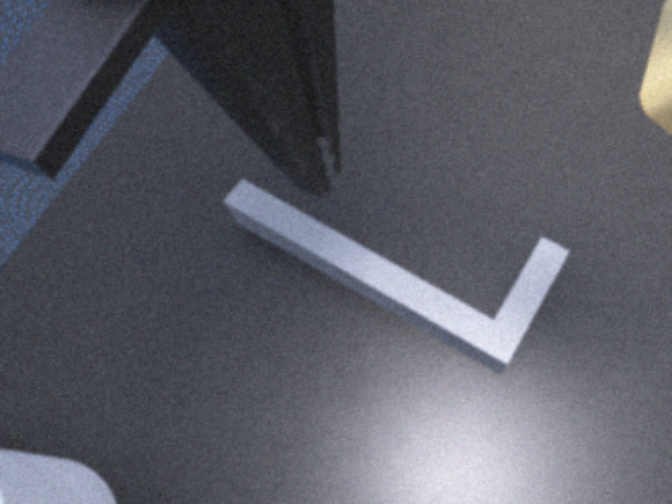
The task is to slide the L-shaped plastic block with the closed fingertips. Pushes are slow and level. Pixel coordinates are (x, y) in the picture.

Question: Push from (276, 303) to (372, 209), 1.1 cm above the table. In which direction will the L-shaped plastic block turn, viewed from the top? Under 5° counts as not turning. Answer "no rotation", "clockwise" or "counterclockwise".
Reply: clockwise
